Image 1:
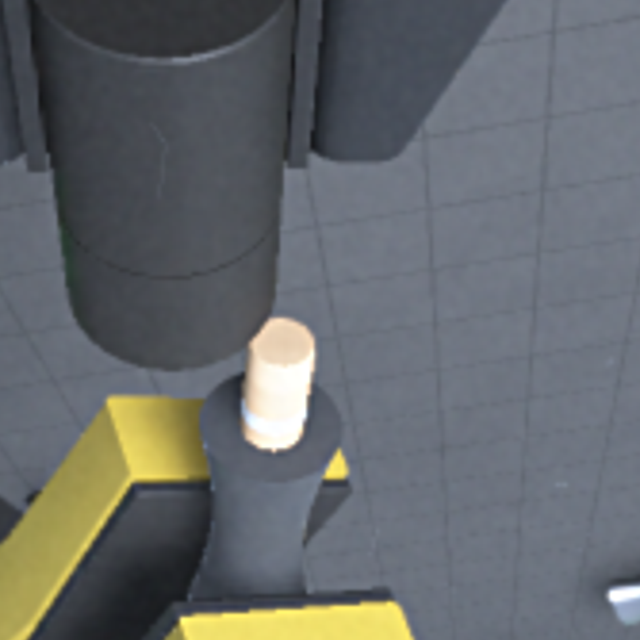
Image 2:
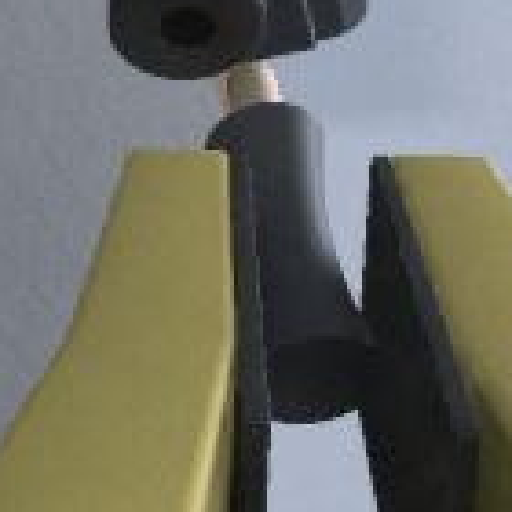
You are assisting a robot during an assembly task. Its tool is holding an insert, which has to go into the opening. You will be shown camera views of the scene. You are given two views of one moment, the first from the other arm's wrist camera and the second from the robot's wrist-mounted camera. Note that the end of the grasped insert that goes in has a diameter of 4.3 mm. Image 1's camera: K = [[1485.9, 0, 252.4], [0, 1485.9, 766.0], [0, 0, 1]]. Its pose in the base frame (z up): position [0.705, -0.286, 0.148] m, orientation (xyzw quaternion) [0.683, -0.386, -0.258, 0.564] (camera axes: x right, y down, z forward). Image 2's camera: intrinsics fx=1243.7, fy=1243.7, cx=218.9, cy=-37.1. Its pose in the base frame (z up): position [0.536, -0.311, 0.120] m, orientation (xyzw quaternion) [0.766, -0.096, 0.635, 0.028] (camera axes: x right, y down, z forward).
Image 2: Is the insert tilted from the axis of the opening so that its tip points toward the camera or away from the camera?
away
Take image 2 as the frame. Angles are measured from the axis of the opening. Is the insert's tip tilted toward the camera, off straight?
No.
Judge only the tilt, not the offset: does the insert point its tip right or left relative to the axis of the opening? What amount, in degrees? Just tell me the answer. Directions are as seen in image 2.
left, 4.6 deg
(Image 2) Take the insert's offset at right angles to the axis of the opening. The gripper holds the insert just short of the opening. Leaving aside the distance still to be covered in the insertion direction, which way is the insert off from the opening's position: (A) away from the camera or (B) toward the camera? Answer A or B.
A
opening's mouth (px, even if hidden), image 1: [171, 288]
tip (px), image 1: [281, 342]
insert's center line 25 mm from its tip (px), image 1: [252, 568]
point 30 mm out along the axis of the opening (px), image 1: [179, 532]
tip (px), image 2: [249, 80]
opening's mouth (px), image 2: [187, 29]
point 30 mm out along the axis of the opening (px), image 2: [201, 349]
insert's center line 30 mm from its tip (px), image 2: [315, 381]
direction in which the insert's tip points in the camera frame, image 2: [-0.13, -0.60, 0.79]
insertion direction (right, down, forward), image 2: [-0.05, -0.66, 0.75]
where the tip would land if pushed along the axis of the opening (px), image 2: [249, 74]
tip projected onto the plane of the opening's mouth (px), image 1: [282, 335]
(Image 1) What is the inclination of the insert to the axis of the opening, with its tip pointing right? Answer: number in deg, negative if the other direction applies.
2.5
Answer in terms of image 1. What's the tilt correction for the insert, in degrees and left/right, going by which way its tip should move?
2.5° left
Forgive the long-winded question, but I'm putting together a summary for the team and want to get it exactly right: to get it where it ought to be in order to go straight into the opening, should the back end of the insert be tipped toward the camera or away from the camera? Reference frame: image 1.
Away
